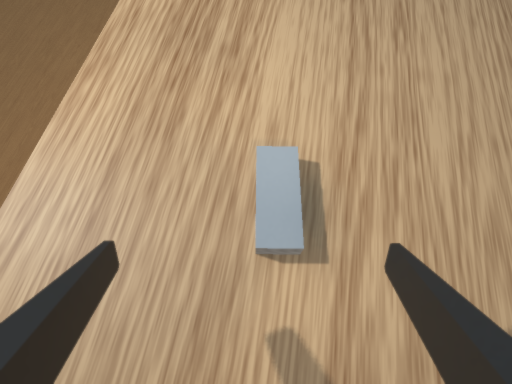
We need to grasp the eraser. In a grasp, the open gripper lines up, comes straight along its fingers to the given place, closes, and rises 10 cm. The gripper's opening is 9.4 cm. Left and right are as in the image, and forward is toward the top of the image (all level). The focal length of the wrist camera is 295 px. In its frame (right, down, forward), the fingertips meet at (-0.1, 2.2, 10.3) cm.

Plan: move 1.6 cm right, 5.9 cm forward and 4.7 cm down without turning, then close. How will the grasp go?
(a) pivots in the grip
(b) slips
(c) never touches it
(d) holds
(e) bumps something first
d

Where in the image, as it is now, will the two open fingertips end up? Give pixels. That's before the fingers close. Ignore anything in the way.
(198, 170) and (361, 172)

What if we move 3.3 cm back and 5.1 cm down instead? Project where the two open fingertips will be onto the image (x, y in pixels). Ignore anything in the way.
(149, 350) and (353, 351)

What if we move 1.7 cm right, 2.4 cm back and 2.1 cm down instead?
(171, 329) and (419, 331)
